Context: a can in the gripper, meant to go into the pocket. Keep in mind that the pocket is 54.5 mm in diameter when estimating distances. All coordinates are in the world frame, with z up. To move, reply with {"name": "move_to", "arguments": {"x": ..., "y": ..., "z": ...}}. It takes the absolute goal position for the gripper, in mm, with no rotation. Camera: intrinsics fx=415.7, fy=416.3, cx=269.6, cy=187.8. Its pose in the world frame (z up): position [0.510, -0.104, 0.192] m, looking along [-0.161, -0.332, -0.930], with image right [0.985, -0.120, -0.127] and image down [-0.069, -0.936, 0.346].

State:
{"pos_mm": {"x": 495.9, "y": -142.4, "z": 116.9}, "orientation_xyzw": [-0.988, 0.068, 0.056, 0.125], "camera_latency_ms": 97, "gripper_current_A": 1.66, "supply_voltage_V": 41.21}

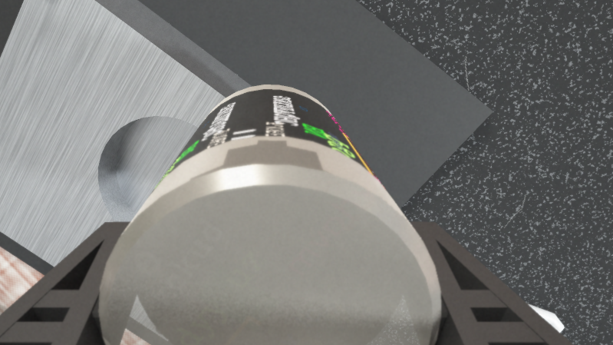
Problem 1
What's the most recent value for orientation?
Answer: [-0.988, 0.068, 0.056, 0.125]
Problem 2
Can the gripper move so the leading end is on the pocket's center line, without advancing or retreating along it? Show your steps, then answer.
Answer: Now at {"x": 495.9, "y": -142.4, "z": 116.9}
Move by {"x": -42.0, "y": -9.4, "z": 0.0}
x: 495.9 - 42.0 = 453.9
y: -142.4 - 9.4 = -151.8
z: 116.9 + 0.0 = 116.9
Final answer: {"name": "move_to", "arguments": {"x": 453.9, "y": -151.8, "z": 116.9}}
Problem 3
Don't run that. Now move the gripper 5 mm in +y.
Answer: {"name": "move_to", "arguments": {"x": 495.9, "y": -137.4, "z": 116.9}}
